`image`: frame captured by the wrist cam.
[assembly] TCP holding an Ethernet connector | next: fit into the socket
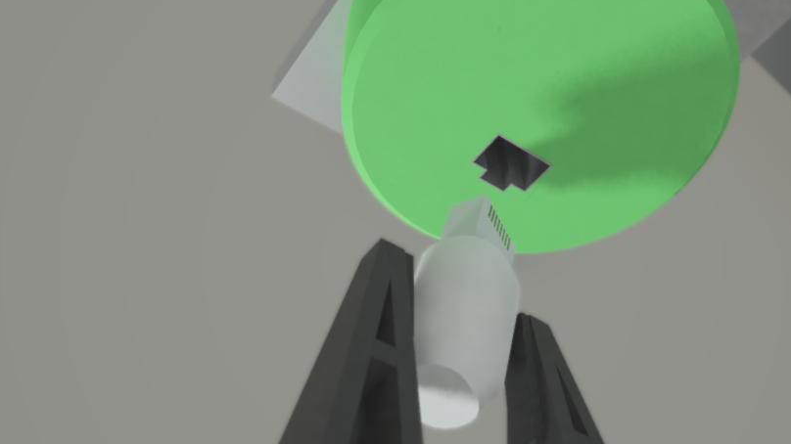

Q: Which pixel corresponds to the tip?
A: (483, 226)
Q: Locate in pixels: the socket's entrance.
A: (511, 163)
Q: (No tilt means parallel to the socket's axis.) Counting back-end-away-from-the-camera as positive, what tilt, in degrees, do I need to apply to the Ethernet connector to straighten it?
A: 11.6 degrees
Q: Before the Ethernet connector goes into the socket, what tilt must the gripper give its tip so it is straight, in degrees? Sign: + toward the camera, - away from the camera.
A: +11.6°
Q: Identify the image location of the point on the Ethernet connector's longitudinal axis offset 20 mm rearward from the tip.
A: (464, 297)
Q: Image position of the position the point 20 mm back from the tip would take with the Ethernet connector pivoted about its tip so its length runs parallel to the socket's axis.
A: (494, 314)
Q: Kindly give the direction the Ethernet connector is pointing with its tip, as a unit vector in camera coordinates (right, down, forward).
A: [0.20, -0.57, 0.80]
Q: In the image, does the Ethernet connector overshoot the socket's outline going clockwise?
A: Yes.
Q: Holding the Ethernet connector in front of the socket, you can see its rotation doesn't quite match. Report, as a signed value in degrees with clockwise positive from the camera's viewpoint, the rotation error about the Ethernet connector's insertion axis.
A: +24.3 degrees
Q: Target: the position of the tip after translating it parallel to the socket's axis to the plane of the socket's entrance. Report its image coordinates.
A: (476, 169)
